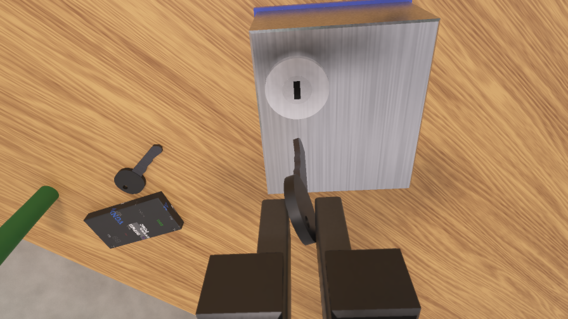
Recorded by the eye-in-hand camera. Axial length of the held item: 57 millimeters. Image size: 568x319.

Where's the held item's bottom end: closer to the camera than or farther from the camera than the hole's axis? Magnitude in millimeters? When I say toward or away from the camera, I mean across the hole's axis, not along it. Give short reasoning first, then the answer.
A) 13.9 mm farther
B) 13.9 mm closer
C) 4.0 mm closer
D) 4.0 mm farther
Tip at [298, 141], hole at [297, 90]
Gap along the axis ≈ 26.2 mm
Pushed straight in, it lands at [297, 115]
Its miss has a component of 25.5 px farther from the camera
Scale that way ≈ 1.83 px/mm
Offset = 25.5 / 1.83 = 13.9 mm
Final answer: A
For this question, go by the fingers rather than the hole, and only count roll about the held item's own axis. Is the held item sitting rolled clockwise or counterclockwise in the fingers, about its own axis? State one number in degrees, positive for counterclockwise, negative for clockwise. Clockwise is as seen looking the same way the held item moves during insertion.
19
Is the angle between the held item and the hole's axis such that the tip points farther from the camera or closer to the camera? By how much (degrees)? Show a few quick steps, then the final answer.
Tip at [298, 141]
50 mm back along its center line: [302, 218]
If it were straight, that would be at [302, 218]
The difference has a component of 0.0 px farther from the camera
At about 2.25 px/mm, that's 0.0 / 2.25 = 0.0 mm
Its rear end leans asin(0.0 / 50) = 0° that way
Final answer: 0°
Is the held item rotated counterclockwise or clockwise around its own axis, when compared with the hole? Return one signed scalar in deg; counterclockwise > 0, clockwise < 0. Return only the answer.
19
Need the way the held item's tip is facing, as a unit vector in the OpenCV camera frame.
[0.01, -0.55, 0.83]
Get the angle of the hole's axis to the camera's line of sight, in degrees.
22°
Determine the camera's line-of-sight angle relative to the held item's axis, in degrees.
30°
